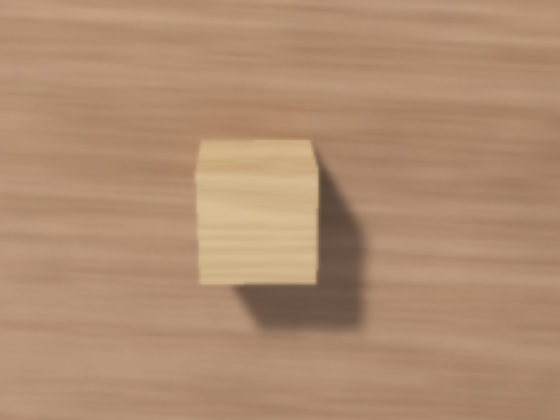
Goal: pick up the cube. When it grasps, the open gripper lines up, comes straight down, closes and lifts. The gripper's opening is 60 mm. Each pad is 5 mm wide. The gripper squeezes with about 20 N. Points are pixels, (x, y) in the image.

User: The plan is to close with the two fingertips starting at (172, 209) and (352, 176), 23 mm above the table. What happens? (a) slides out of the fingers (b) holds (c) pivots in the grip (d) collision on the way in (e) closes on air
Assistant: b
